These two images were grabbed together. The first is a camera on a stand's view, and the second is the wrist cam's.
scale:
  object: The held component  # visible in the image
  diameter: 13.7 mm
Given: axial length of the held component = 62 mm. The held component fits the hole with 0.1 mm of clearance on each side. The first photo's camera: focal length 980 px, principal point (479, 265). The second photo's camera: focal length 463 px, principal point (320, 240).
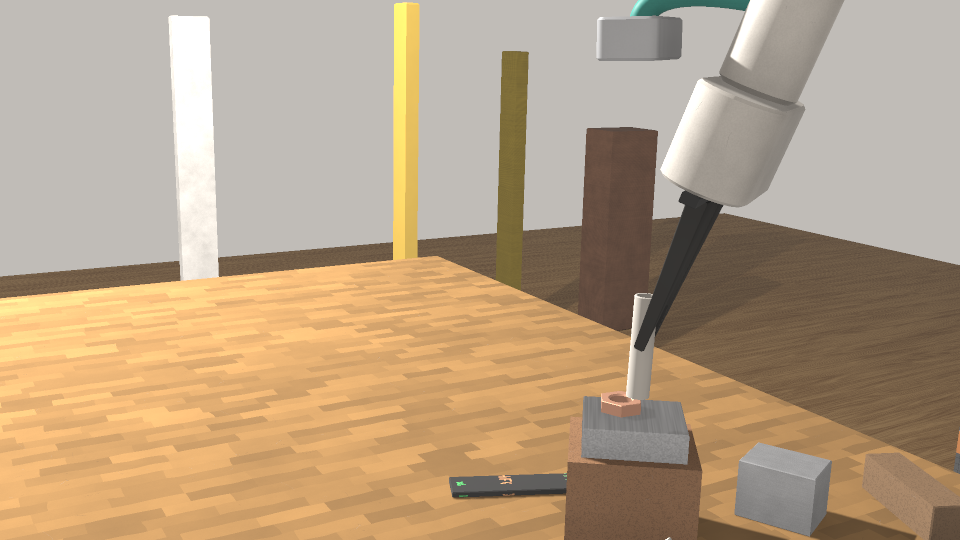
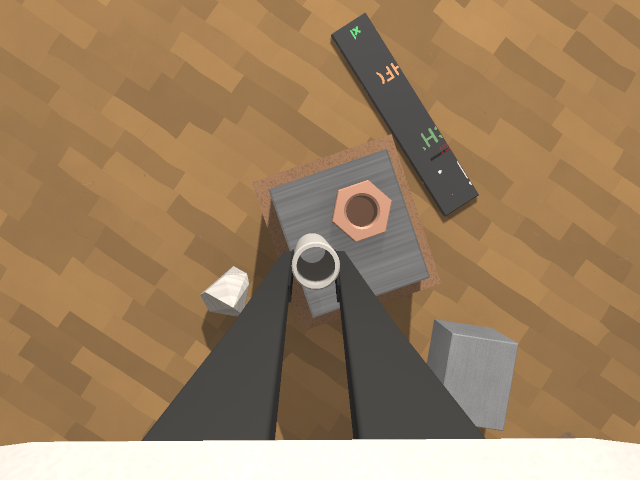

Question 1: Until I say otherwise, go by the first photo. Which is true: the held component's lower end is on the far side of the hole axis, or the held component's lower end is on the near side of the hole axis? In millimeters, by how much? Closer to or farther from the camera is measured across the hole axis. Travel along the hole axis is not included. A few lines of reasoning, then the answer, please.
Tip at (637, 395), hole at (621, 398)
Gap along the axis ≈ 11.6 mm
Pushed straight in, it lands at (636, 414)
Its miss has a component of 14.8 px to the near side
Scale that way ≈ 0.58 px/mm
Offset = 14.8 / 0.58 = 25.5 mm
Answer: 25.5 mm to the near side

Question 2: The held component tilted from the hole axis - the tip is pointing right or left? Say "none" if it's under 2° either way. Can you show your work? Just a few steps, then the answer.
Tip at (637, 395)
50 mm back along its center line: (644, 314)
If it were straight, that would be at (642, 314)
The difference has a component of 2.2 px right
At about 1.74 px/mm, that's 2.2 / 1.74 = 1.3 mm
Its back end leans asin(1.3 / 50) = 1° that way, so its tip points left
Answer: none
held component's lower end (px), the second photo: (312, 249)
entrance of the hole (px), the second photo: (362, 211)
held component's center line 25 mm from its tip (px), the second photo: (313, 254)
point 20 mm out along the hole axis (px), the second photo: (367, 209)
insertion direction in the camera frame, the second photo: [-0.01, -0.03, 1.00]
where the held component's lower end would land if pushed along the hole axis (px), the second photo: (312, 248)
